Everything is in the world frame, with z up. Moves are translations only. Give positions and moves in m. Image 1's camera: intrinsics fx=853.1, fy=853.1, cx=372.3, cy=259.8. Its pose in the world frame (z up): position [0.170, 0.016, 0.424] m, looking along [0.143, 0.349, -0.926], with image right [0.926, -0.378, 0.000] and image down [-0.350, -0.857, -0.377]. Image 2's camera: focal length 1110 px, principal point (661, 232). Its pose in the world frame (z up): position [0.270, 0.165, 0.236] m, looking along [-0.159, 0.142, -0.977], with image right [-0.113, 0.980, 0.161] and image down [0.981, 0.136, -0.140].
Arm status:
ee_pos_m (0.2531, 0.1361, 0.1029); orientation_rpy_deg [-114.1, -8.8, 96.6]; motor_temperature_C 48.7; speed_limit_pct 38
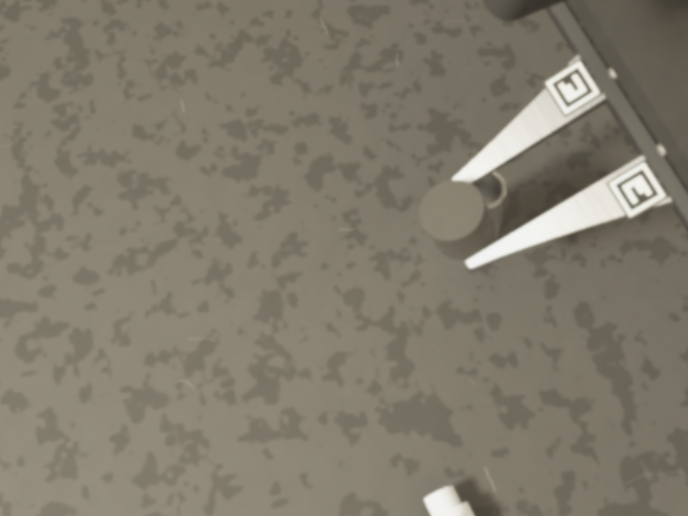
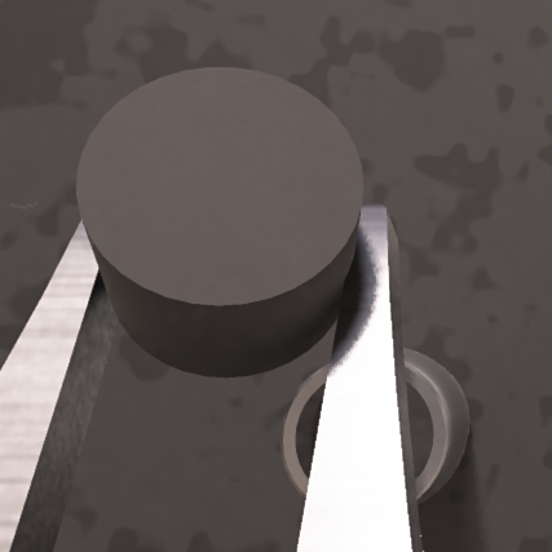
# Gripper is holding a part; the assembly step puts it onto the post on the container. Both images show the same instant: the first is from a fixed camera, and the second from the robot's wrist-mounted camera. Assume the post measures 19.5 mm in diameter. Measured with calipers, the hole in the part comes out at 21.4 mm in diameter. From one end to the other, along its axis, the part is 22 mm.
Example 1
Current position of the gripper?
(0.2531, 0.1361, 0.1029)

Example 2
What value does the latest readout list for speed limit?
38%

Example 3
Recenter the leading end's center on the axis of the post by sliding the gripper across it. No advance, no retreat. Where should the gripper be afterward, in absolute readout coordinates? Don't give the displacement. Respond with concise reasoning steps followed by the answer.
Now at (0.2531, 0.1361, 0.1029)
Move by (0.0173, 0.0171, 0.0000)
x: 0.2531 + 0.0173 = 0.2704
y: 0.1361 + 0.0171 = 0.1532
z: 0.1029 + 0.0000 = 0.1029
=> (0.2704, 0.1532, 0.1029)
